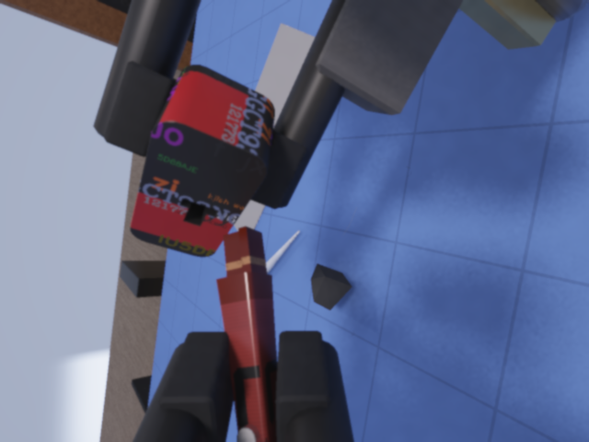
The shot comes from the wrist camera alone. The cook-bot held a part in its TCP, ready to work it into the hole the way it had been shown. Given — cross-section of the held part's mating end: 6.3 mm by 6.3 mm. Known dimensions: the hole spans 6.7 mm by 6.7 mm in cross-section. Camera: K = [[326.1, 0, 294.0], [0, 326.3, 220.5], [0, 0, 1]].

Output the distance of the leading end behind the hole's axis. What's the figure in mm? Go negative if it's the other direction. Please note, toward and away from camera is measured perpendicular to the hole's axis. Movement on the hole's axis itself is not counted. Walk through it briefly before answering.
Leading end at (240, 232), hole at (196, 214)
Gap along the axis ≈ 1.4 mm
Pushed straight in, it lands at (241, 226)
Its miss has a component of 2.1 px away from the viewer
Scale that way ≈ 2.97 px/mm
Offset = 2.1 / 2.97 = 0.7 mm
So: 0.7

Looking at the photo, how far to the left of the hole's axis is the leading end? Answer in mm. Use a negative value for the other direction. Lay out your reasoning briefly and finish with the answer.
Leading end at (240, 232), hole at (196, 214)
Gap along the axis ≈ 1.4 mm
Pushed straight in, it lands at (241, 226)
Its miss has a component of 46.9 px to the right
Scale that way ≈ 5.22 px/mm
Offset = 46.9 / 5.22 = 9.0 mm
So: -9.0

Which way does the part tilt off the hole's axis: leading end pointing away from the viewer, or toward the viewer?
Toward

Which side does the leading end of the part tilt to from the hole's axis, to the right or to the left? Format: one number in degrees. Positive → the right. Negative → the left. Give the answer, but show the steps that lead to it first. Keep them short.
Leading end at (240, 232)
30 mm back along its center line: (258, 400)
If it were straight, that would be at (209, 405)
The difference has a component of 55.0 px to the right
At about 6.37 px/mm, that's 55.0 / 6.37 = 8.6 mm
Its rear end leans asin(8.6 / 30) = 17° that way, so its leading end points to the left
So: -17

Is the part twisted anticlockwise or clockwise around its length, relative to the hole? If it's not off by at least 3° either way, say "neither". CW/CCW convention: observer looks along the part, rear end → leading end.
Clockwise

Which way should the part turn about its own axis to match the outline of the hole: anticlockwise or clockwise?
Anticlockwise
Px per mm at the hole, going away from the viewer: 3.1
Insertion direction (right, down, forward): [0.04, -0.79, 0.61]
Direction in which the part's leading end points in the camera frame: [-0.15, -0.94, 0.29]
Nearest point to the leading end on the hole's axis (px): (194, 220)
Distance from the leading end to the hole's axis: 9.0 mm
